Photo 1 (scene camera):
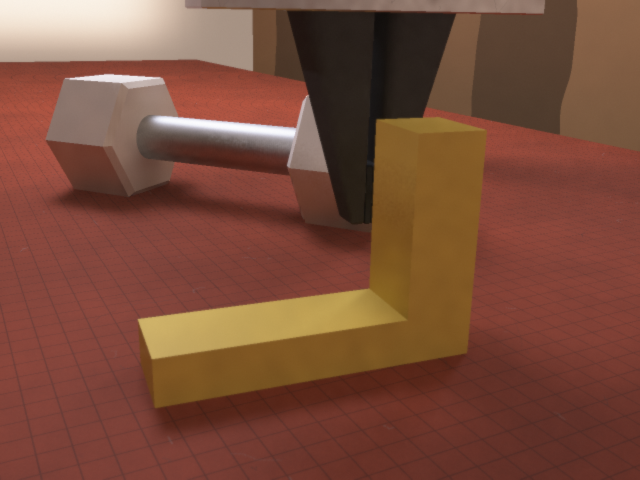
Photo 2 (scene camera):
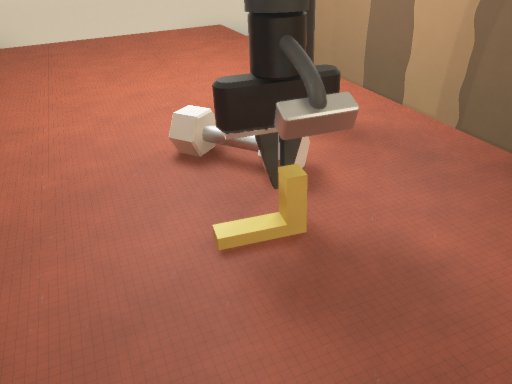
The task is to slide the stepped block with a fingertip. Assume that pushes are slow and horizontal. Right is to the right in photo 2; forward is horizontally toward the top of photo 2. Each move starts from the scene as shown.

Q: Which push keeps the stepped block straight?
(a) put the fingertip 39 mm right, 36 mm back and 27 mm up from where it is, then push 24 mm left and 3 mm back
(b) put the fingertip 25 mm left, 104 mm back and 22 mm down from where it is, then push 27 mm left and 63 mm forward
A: (a)

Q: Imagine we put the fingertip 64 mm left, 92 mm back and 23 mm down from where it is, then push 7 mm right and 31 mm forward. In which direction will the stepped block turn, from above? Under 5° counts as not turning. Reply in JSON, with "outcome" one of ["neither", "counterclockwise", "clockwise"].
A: {"outcome": "clockwise"}

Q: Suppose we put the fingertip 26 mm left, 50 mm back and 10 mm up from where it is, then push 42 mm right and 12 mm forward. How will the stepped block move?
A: It slides along with almost no turn.

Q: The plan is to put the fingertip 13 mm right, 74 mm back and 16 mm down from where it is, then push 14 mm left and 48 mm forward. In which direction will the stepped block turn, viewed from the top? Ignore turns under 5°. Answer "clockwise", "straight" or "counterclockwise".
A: counterclockwise

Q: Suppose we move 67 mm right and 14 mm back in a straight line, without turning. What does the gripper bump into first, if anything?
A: Nothing

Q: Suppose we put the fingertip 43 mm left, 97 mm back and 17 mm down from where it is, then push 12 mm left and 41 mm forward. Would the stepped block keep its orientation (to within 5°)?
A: No

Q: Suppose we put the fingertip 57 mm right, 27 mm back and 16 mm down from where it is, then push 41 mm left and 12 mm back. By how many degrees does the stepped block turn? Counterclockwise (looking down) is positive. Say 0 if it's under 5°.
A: 0

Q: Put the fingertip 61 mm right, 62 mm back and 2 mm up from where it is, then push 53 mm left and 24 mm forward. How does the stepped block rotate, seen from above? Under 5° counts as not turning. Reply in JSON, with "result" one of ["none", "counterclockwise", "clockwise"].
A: {"result": "counterclockwise"}

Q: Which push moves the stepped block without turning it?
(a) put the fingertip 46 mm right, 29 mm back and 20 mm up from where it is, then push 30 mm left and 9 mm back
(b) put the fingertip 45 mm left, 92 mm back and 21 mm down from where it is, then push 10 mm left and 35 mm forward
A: (a)
